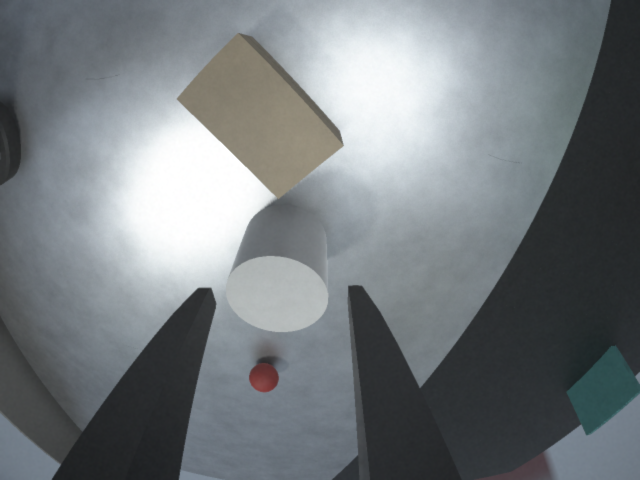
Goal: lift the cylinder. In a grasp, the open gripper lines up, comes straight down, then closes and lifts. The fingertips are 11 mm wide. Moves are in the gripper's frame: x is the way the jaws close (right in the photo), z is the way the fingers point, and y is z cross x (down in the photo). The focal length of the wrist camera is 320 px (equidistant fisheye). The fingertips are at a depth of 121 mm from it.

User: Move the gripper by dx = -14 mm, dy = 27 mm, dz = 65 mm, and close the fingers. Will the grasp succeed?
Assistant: No

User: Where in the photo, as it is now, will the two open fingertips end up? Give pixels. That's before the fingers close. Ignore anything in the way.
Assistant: (229, 256) and (315, 254)

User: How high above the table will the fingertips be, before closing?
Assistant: 67 mm
